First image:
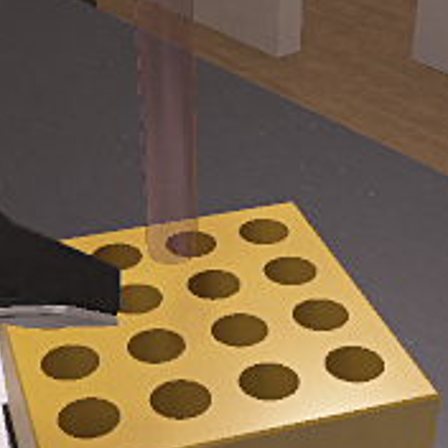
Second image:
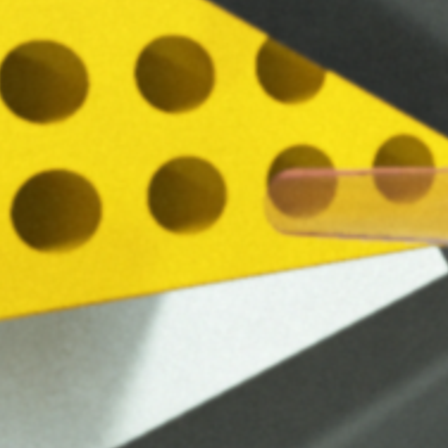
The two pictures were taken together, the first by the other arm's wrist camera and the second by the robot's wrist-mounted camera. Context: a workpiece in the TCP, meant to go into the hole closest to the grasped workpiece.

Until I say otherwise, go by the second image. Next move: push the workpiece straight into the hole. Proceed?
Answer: Yes. It's lined up and straight, so push it straight in.
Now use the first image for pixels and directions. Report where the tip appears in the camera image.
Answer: (172,252)
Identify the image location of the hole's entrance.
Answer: (180,399)
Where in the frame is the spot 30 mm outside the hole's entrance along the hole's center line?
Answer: (176,289)
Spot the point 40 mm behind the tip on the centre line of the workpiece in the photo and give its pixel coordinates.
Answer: (166,65)
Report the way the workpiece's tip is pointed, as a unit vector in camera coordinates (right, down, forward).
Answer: [0.02, 0.79, 0.61]
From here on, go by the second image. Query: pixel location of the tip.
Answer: (292,202)
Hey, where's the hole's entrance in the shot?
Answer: (187,195)
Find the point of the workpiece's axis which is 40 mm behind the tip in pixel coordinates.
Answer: (433,205)
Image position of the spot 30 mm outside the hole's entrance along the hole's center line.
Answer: (267,196)
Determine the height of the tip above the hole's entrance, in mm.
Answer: 40.0 mm
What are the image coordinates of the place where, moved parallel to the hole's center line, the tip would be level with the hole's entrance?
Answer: (183,201)
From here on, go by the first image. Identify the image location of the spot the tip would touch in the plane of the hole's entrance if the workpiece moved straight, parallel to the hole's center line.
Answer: (177,402)
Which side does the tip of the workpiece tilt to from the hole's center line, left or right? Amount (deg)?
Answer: left, 0.1°
